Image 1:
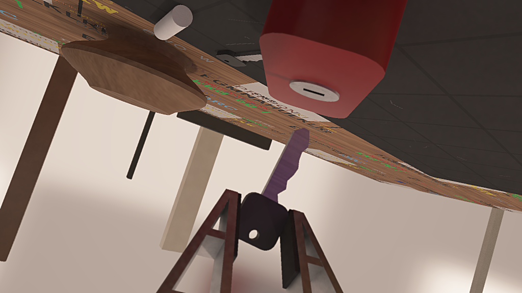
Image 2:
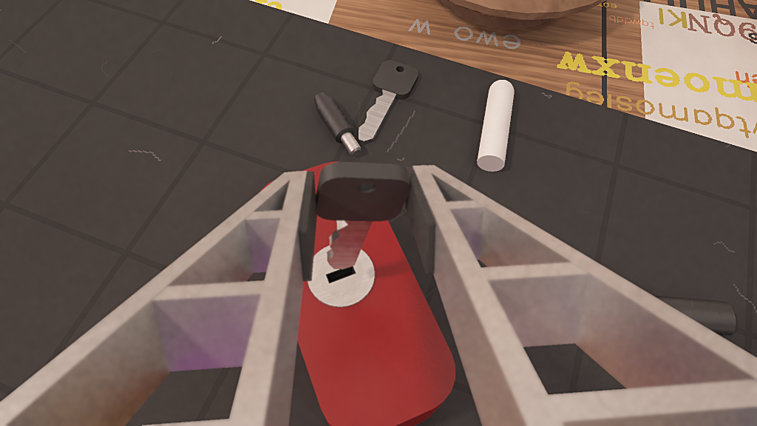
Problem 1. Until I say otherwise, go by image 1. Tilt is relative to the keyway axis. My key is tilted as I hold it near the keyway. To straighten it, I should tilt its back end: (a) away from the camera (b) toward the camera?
a
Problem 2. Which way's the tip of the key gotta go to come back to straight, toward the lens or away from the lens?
Toward
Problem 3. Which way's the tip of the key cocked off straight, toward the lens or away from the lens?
Away
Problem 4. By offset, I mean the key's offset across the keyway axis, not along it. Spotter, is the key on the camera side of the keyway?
Yes
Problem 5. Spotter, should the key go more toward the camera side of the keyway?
No
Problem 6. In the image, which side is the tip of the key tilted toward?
Right
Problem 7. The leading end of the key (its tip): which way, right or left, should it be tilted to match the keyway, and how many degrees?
Left, 8.6°
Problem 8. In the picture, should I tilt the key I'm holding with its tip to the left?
Yes
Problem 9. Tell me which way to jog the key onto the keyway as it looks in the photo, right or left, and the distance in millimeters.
Left, 1 millimeter
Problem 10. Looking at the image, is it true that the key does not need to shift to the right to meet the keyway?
Yes
